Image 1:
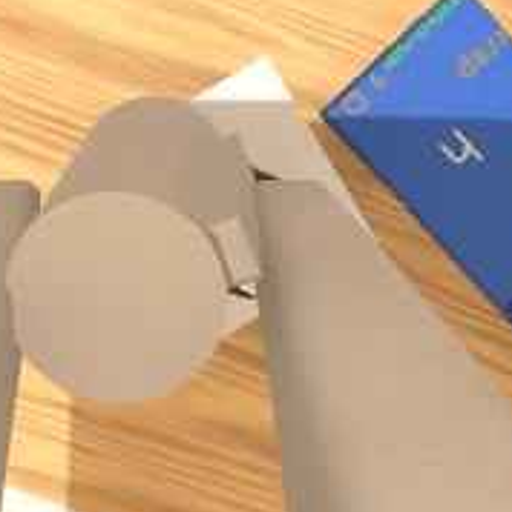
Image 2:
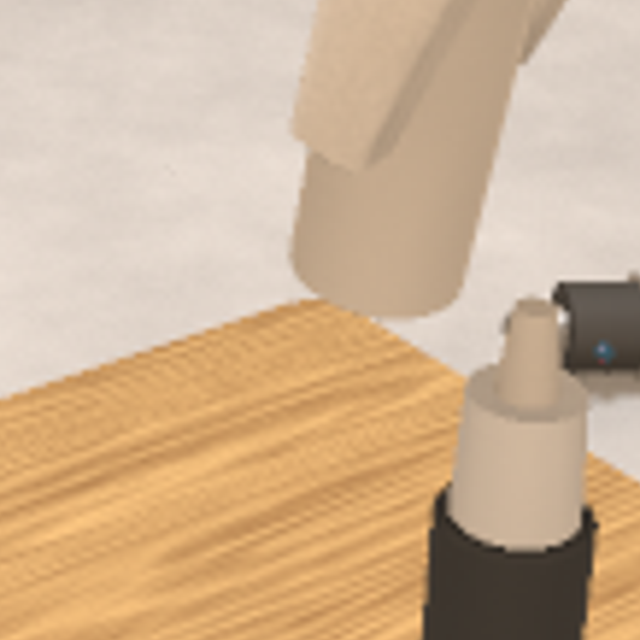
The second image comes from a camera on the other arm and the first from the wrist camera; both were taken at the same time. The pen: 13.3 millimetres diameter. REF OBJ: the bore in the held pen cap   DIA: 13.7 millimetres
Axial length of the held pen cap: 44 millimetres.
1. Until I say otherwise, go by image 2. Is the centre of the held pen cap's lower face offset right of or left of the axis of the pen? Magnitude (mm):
15.0 mm left
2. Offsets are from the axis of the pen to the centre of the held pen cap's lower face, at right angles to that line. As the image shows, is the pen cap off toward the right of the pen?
No
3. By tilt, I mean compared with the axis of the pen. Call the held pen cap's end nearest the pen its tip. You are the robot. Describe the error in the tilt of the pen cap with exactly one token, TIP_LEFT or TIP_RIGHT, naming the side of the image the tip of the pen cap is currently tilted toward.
TIP_LEFT
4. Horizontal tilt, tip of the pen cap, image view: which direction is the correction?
Right
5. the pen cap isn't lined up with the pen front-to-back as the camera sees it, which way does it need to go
back, away from the camera
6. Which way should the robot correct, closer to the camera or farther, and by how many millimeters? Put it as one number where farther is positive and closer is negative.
+8.6 mm
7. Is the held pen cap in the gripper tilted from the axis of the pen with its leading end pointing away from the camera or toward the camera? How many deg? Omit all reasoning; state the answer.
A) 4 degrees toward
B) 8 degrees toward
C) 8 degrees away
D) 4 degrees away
C
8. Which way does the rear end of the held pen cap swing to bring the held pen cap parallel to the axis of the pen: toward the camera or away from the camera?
Away
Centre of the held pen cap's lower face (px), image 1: (154, 170)
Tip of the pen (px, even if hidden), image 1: (278, 257)
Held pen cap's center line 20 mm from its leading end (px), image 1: (139, 217)
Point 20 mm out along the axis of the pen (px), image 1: (300, 279)
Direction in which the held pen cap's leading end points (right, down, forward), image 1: [0.07, -0.23, 0.97]
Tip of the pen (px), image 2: (535, 307)
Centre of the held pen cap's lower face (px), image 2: (375, 267)
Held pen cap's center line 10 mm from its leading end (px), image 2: (395, 176)
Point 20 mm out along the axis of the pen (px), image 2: (555, 113)
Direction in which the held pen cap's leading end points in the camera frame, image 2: [-0.11, 0.82, 0.56]
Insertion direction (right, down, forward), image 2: [-0.01, 0.90, 0.43]
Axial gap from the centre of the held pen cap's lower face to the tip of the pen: 7.1 mm
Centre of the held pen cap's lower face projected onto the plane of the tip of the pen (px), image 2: (371, 335)
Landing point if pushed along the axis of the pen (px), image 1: (153, 168)
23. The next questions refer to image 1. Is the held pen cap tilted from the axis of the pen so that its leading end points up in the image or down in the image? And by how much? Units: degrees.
10 degrees up
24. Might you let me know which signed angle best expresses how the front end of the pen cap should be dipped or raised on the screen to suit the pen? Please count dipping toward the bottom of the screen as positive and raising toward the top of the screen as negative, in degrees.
+10°
